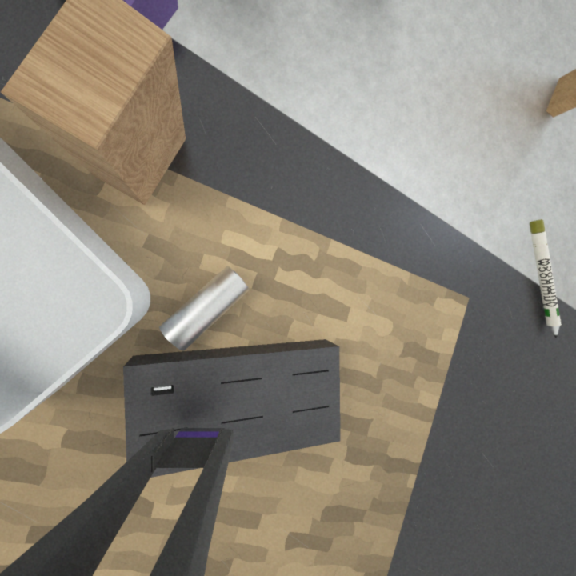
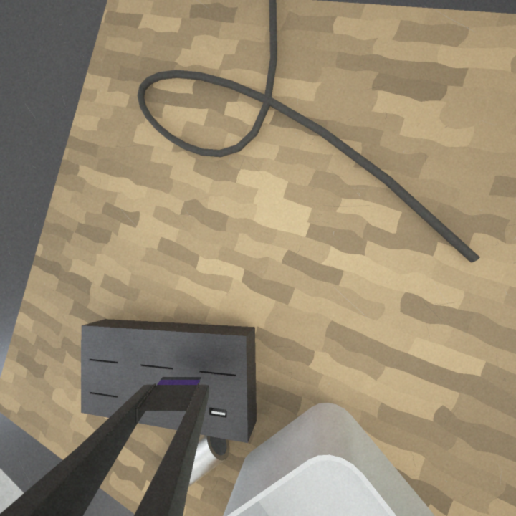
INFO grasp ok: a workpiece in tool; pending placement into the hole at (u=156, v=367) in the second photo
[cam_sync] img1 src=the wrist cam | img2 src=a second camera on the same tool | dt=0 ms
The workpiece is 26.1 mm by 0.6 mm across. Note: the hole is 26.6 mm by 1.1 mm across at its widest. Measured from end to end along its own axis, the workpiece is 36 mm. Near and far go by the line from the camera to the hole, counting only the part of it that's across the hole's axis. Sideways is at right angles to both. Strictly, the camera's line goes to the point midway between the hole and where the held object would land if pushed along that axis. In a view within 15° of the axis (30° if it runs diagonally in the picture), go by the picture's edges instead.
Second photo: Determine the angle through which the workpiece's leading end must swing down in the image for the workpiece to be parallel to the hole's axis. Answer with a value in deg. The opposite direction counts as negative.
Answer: 10

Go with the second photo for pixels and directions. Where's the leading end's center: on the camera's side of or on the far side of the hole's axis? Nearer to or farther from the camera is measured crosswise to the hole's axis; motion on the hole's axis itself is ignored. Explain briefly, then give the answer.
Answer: The second photo: leading end at [181, 377], hole at [156, 367]
The first photo: leading end at [203, 428], hole at [242, 420]
Let g be the gap along the axis, d the offset away from the second photo's camera, and s the offset downward in the second photo
s ≈ 16.1 mm
In the second photo it looks -10.6 mm out along the axis: 0.66 g + 0.75 d - 0.04 s = -10.6
In the first photo it looks -23.6 mm across the axis (right is positive): 0.92 d - 0.4 s = -23.6
Solving: g = 6.1 mm, d = -18.7 mm
Final answer: camera's side

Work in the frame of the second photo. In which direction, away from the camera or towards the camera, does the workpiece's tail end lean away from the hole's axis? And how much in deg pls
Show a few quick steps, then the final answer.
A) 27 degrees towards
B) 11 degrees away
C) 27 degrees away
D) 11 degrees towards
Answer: Leading end at [181, 377]
30 mm back along its center line: [166, 404]
If it were straight, that would be at [153, 401]
The difference has a component of 9.0 px towards the camera
At about 1.54 px/mm, that's 9.0 / 1.54 = 5.8 mm
Its tail end leans asin(5.8 / 30) = 11° that way, so its leading end points away from the camera
Final answer: D

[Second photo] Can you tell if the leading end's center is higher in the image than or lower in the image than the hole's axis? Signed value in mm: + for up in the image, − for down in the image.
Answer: -16.1
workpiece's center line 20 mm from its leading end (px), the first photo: [192, 448]
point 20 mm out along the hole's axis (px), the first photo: [247, 437]
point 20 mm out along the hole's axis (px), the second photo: [136, 379]
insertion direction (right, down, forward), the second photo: [0.26, 0.03, 0.96]
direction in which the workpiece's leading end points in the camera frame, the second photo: [0.00, 0.00, 1.00]
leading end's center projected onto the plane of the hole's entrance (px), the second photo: [186, 373]
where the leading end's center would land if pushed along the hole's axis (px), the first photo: [203, 423]

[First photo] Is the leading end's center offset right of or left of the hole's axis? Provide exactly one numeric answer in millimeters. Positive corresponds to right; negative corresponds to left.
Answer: -24.3
